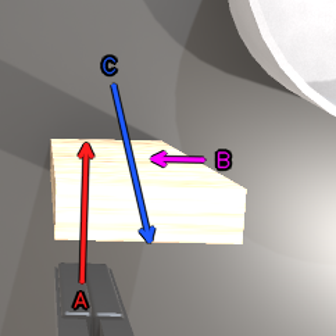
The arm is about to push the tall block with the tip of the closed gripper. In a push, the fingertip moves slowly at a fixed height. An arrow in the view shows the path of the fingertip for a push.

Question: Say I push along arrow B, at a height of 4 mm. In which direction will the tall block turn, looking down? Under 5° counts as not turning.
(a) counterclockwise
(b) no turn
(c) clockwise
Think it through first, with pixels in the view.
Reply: The push goes from [203, 159] to [153, 158].
In the view, it goes mostly left.
The center of mass is at [121, 177]. Projected to the push's height, it's at [106, 157].
The push's line passes through the center of mass.
Pushing left, through the center of mass, slides it with almost no turn.
Answer: b
